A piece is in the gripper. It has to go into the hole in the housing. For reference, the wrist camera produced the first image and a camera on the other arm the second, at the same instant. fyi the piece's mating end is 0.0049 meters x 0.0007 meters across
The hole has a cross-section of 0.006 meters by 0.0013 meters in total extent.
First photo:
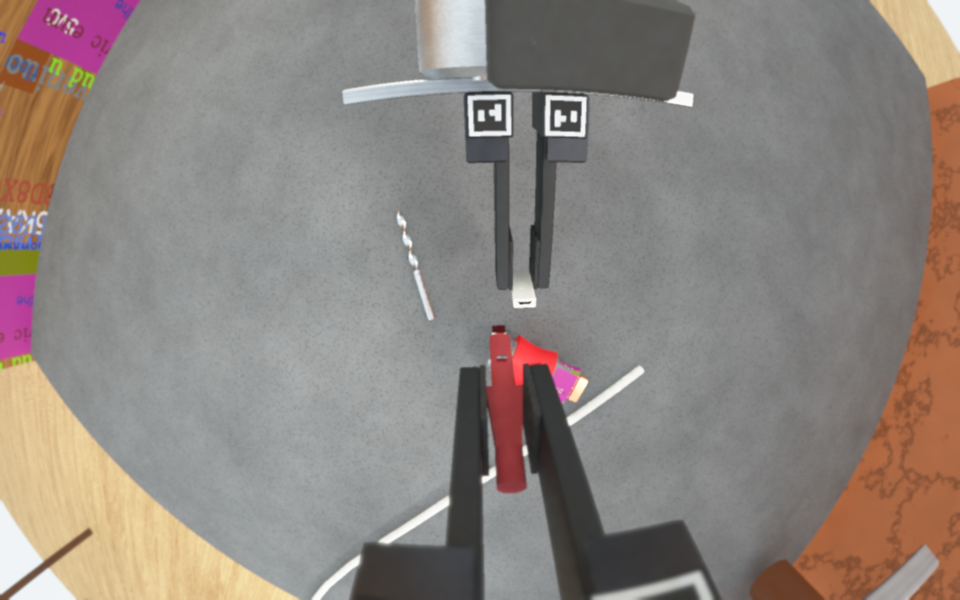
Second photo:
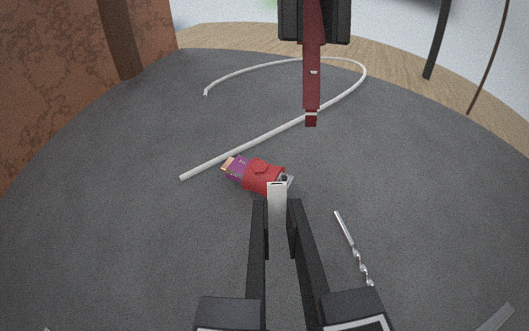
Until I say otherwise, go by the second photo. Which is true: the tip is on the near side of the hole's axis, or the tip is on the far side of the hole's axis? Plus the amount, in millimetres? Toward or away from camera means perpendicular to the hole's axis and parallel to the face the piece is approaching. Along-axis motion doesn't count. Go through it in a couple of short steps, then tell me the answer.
The second photo: tip at [310, 127], hole at [276, 183]
The first photo: tip at [498, 325], hole at [524, 303]
Let g be the gap along the axis, d the offset away from the second photo's camera, and s the offset to the right in the second photo
s ≈ 14.8 mm
In the second photo it looks 22.7 mm out along the axis: 0.91 g + 0.4 d - 0.03 s = 22.7
In the first photo it looks 6.3 mm out along the axis: 0.59 g + 0.76 d - 0.26 s = 6.3
Solving: g = 29.7 mm, d = -9.7 mm
So: 9.7 mm to the near side

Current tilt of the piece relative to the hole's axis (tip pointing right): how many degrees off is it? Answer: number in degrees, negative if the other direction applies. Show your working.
Tip at [310, 127]
50 mm back along its center line: [309, 5]
If it were straight, that would be at [307, 9]
The difference has a component of 1.6 px right
At about 2.5 px/mm, that's 1.6 / 2.5 = 0.6 mm
Its back end leans asin(0.6 / 50) = 1° that way, so its tip points left
So: -1

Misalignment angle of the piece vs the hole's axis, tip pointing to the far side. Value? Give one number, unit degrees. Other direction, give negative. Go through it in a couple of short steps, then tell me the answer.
Tip at [310, 127]
50 mm back along its center line: [309, 5]
If it were straight, that would be at [307, 9]
The difference has a component of 3.7 px to the near side
At about 0.98 px/mm, that's 3.7 / 0.98 = 3.8 mm
Its back end leans asin(3.8 / 50) = 4° that way, so its tip points to the far side
So: 4

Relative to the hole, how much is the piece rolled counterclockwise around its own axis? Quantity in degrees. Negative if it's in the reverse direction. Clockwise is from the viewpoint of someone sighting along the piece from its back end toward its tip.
0
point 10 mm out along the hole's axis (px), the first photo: [527, 316]
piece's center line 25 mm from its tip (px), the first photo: [502, 372]
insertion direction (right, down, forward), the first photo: [-0.01, -0.57, 0.82]
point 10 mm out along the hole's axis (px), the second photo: [276, 164]
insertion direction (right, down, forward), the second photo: [0.03, 0.95, 0.32]
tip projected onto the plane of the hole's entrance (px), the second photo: [307, 192]
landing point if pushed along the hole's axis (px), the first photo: [494, 282]
